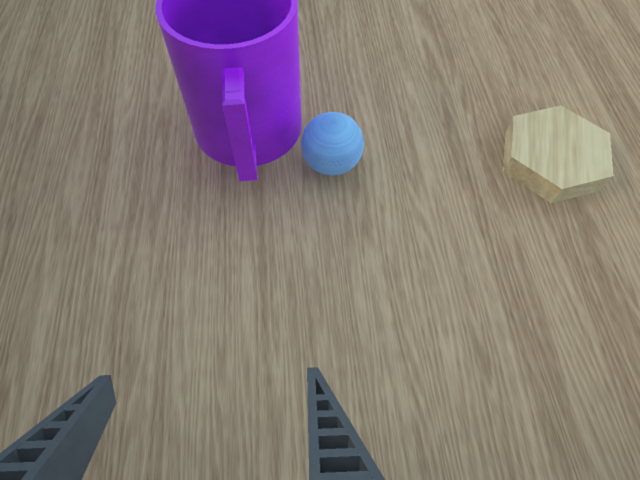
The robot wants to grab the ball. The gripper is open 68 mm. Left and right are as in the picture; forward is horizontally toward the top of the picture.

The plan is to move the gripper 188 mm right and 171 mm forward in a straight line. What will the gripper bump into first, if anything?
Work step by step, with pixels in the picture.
Path of the gripper's tip: (211, 385) to (600, 60)
Height above the table: 104 mm to 104 mm
Nothing is in the way.
Answer: Nothing
